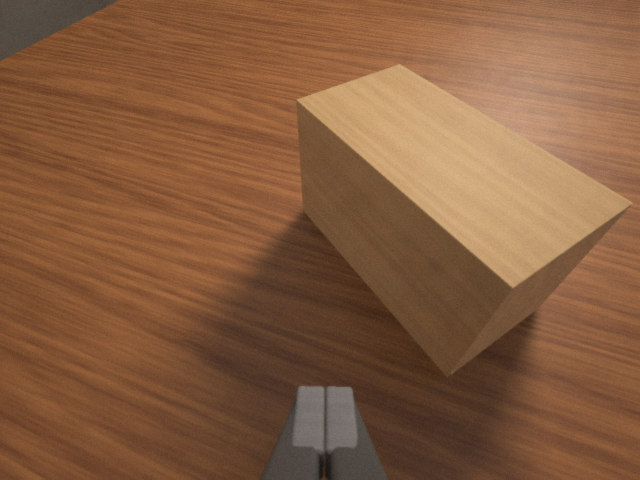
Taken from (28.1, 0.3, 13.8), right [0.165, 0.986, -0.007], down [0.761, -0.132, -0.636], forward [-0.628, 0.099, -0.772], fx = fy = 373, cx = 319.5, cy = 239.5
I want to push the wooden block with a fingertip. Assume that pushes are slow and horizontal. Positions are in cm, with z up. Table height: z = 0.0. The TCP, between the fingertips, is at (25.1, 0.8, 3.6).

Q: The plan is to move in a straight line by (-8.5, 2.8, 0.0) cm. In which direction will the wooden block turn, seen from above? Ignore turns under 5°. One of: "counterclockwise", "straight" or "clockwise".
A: clockwise

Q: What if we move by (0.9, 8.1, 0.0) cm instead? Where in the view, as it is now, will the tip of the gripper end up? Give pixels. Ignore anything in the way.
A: (625, 380)

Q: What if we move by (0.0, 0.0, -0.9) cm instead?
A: (324, 407)

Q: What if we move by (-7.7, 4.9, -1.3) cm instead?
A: (405, 205)

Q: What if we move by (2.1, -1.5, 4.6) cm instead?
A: (241, 474)

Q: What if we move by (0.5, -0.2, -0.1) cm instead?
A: (319, 421)

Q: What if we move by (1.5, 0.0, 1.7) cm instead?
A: (337, 447)

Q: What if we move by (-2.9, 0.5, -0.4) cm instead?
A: (323, 306)
